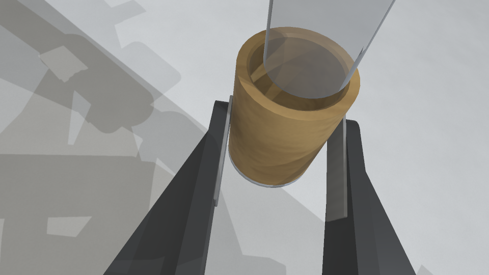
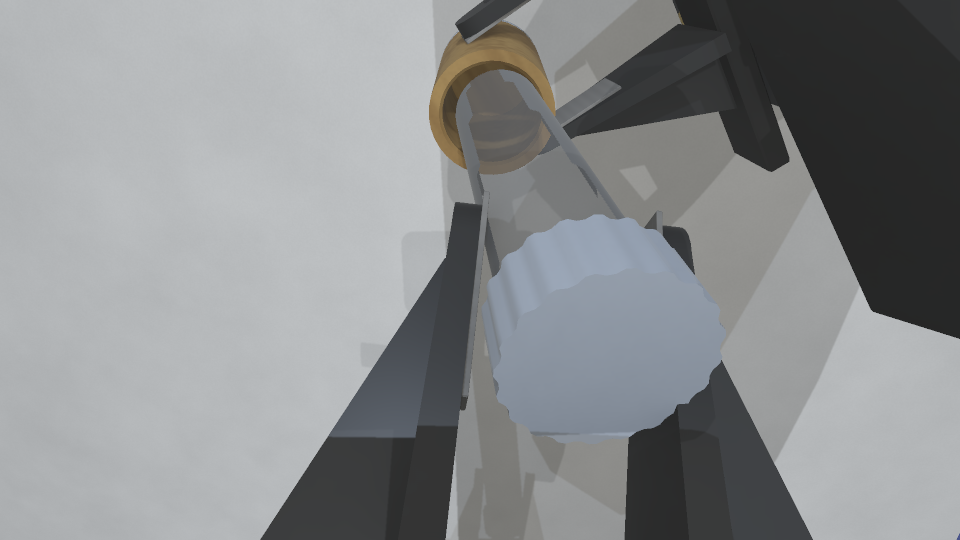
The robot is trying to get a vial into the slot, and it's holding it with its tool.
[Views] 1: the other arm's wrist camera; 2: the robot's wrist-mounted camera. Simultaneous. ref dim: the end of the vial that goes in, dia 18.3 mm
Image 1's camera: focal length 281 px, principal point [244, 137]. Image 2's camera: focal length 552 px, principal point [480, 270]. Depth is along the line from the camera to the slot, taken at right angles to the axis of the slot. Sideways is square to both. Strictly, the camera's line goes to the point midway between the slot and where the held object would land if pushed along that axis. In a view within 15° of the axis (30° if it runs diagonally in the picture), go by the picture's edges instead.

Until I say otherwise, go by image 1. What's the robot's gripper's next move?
Tilt the vial's rear end 3 degrees to the right and 6 degrees away from the viewer, pivoting on its leading end. Shift the vial 1.3 mm to the left and 1.7 mm away from the viewer. Then guide it straight in.
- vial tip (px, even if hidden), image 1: [306, 64]
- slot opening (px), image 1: [298, 68]
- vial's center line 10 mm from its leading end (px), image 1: [319, 26]
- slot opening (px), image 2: [492, 115]
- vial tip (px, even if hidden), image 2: [498, 112]
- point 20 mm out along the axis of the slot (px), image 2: [493, 149]
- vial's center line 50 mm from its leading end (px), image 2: [548, 227]
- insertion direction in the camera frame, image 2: [0.01, -0.55, 0.84]
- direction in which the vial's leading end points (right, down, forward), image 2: [-0.11, -0.55, 0.83]
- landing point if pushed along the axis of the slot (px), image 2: [497, 107]
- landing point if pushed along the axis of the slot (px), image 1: [302, 75]

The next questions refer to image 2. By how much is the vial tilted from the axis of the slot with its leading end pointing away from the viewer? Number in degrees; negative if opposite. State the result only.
-1

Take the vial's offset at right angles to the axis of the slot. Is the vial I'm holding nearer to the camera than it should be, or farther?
It's nearer than it should be.

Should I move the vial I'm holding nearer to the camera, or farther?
I should move it farther.
